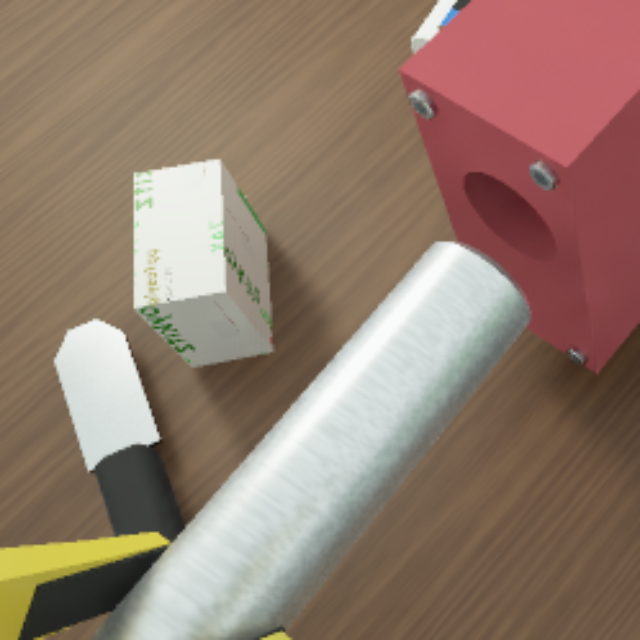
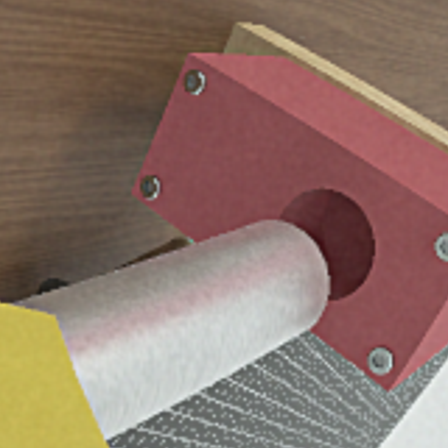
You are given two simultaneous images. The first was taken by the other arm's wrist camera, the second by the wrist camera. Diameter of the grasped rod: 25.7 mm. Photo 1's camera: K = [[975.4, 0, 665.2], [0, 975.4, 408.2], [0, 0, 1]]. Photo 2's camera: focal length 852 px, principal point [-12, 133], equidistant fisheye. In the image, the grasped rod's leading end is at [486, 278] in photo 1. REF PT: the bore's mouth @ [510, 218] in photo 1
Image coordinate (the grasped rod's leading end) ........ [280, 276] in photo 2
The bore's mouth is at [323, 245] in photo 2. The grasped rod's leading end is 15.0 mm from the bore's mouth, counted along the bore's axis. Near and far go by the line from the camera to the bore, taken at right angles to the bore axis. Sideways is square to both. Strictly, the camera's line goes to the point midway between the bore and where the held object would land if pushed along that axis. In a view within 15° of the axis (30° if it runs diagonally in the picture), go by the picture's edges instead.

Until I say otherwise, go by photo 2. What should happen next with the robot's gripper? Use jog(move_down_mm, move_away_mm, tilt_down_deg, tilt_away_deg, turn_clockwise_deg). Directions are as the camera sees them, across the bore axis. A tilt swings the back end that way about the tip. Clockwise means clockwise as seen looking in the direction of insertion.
jog(-3.3, -4.4, -3, -2, 0)
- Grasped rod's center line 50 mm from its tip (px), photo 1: [332, 464]
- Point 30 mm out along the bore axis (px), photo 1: [419, 316]
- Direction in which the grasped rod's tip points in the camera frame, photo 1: [0.53, -0.77, 0.36]
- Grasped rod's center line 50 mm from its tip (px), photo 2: [131, 343]
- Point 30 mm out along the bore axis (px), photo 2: [256, 268]
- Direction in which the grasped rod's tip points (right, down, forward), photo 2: [0.76, -0.10, 0.64]
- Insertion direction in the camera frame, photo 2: [0.75, -0.05, 0.66]
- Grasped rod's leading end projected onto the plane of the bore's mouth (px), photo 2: [312, 264]
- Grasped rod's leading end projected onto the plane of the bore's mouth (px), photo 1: [530, 230]
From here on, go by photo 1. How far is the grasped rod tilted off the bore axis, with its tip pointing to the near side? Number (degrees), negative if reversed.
-2
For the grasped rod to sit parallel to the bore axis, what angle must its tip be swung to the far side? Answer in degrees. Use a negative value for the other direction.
-2
